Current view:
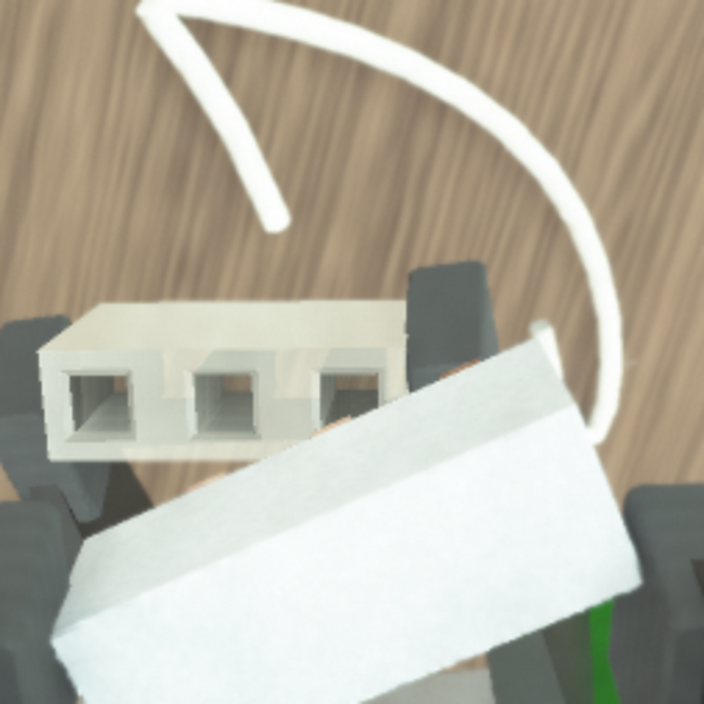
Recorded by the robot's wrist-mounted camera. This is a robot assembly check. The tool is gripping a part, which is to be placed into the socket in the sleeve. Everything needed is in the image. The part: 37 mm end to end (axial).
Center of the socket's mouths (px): (222, 405)
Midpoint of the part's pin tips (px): (339, 442)
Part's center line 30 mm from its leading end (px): (343, 570)
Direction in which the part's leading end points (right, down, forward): [-0.01, -0.43, 0.91]
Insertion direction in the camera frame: [0.08, -0.39, 0.92]
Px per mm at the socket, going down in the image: 10.4
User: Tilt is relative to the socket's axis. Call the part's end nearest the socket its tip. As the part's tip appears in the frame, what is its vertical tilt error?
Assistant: Tip tilted up
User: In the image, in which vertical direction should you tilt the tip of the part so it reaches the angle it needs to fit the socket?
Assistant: Down
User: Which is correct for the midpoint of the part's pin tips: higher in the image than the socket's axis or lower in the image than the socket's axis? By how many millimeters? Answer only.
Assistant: 0 mm
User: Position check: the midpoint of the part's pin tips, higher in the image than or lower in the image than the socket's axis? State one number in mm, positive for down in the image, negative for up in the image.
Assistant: 0
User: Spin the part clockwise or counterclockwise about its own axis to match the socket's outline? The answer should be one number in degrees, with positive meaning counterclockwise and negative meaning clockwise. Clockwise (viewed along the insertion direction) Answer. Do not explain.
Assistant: -23
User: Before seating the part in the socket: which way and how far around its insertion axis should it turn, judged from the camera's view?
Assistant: clockwise 23°
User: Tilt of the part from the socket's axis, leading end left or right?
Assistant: Left
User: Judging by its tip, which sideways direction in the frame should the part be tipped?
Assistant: Right
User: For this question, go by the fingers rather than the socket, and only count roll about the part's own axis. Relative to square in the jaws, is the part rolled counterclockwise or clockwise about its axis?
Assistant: Counterclockwise
